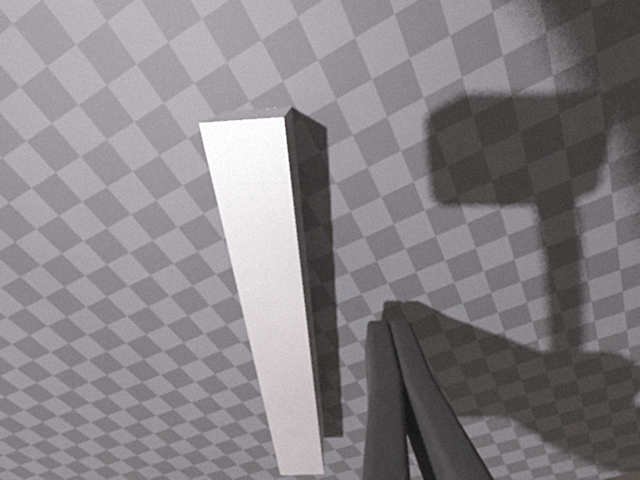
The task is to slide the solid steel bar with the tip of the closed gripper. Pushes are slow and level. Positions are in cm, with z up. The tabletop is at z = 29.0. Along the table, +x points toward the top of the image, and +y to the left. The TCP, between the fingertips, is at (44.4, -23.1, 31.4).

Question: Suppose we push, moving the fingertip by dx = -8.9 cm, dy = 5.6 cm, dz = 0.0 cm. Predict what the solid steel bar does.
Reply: It slides, and turns clockwise by about 15° (seen from above).

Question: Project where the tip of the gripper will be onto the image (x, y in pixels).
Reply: (275, 449)
